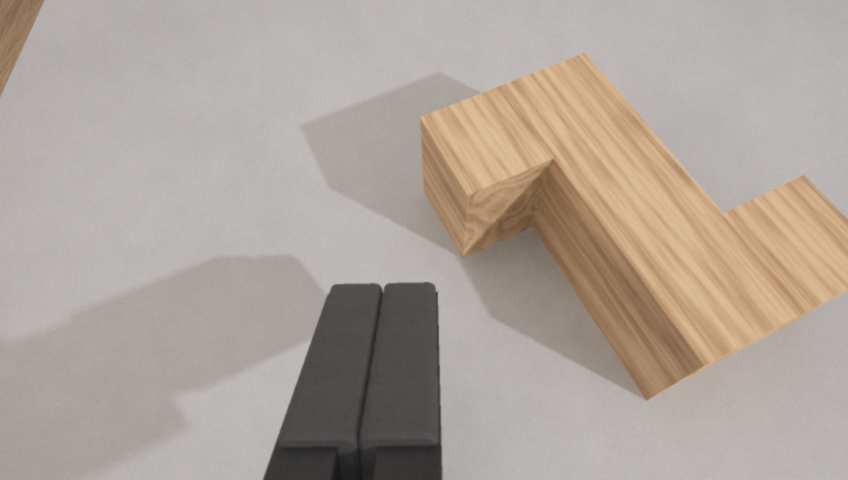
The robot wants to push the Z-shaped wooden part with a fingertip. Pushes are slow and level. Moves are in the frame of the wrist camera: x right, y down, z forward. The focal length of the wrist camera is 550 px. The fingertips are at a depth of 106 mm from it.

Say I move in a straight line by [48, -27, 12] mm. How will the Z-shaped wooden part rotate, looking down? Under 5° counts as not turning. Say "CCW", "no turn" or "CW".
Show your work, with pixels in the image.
The push goes from [385, 316] to [613, 183].
In the image, it goes mostly right.
The center of mass is at [615, 221]. Projected to the push's height, it's at [626, 201].
The push's line passes above the center of mass.
Pushing right, above the center of mass, turns it clockwise.
Answer: CW
